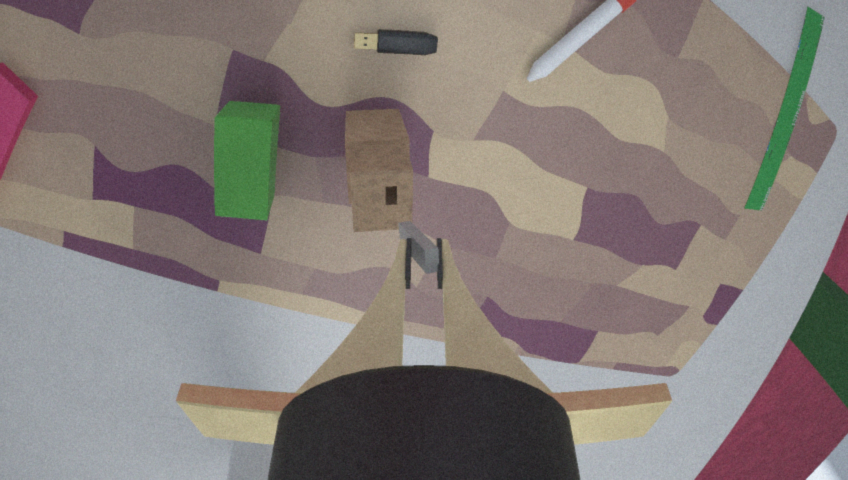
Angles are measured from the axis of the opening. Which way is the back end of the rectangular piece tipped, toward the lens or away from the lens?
Toward the lens
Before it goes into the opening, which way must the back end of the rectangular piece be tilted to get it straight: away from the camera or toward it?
The back end must be tilted 10.4° away from the camera.
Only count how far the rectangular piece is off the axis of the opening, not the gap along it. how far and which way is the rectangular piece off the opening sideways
2 mm right
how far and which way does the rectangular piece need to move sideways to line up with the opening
2 mm left
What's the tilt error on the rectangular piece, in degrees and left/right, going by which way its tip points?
12.2° left
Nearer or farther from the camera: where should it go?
nearer
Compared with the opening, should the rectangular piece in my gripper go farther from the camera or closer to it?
It should go closer to the camera.
